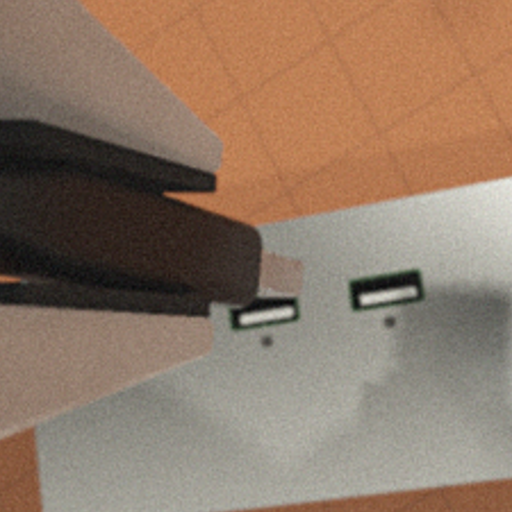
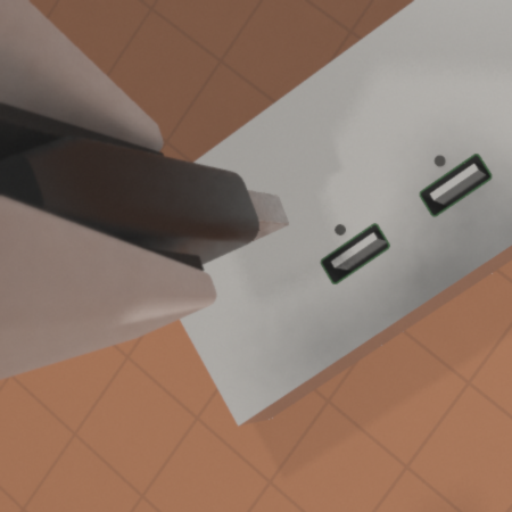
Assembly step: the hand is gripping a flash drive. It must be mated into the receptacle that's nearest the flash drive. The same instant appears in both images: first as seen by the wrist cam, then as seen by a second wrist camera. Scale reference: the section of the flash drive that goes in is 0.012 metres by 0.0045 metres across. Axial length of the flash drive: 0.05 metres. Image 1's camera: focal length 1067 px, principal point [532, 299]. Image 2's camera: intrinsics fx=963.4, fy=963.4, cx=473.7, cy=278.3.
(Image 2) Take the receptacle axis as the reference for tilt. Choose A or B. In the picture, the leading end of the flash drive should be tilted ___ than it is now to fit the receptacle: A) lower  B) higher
A

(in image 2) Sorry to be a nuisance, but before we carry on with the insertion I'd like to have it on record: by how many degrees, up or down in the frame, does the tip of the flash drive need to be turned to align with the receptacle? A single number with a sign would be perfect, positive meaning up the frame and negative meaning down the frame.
-3°

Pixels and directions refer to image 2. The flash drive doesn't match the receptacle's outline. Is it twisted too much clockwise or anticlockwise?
clockwise

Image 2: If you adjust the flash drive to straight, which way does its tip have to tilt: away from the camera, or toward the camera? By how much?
Toward the camera, 3 degrees

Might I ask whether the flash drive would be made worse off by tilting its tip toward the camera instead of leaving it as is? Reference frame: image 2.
No

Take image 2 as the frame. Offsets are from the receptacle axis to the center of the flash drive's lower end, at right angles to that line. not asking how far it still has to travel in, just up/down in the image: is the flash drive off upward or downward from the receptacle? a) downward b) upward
b

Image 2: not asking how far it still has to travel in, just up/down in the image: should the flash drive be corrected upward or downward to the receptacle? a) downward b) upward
a
